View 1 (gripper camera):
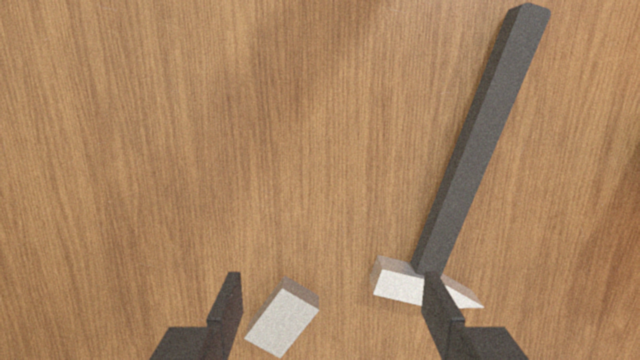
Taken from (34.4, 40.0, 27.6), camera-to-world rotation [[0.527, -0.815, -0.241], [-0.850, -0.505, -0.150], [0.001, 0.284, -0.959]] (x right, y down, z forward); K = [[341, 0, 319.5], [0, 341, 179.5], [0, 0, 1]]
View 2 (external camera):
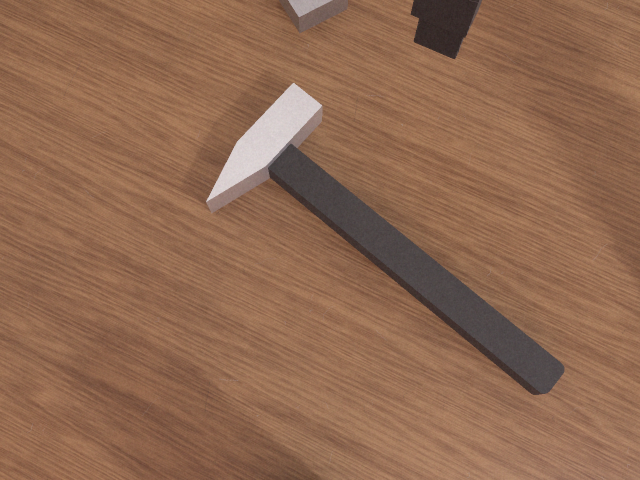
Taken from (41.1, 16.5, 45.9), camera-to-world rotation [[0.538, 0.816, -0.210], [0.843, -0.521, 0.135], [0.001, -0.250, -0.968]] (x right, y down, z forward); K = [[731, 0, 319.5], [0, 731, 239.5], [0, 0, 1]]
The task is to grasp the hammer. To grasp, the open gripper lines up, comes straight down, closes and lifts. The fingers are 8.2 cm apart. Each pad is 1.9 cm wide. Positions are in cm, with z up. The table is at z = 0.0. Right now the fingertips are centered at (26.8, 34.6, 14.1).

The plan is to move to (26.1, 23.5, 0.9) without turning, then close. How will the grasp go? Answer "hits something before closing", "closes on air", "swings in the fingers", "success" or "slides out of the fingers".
hits something before closing

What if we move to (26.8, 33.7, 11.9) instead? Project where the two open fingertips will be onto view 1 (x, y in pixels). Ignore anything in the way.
(266, 274) and (423, 274)

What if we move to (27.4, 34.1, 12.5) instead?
(263, 268) and (427, 268)

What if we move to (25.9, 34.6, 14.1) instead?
(232, 307) and (409, 307)

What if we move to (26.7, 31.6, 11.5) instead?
(299, 289) and (449, 289)

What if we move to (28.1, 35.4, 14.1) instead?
(239, 263) and (424, 263)

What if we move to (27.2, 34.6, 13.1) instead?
(251, 272) and (420, 272)

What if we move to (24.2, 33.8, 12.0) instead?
(241, 311) and (393, 311)
